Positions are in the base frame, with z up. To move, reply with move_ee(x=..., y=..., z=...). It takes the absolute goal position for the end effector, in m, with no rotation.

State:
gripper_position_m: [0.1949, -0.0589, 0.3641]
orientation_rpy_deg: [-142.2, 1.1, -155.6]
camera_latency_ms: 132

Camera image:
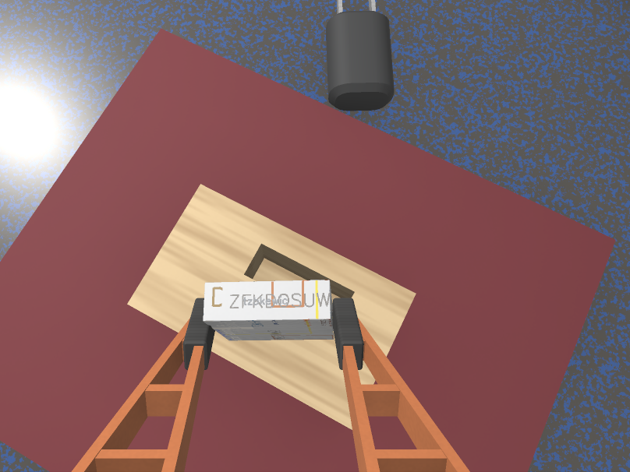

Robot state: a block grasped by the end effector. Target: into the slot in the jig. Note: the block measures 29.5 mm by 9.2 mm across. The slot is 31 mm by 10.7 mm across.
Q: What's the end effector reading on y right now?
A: -0.0589 m
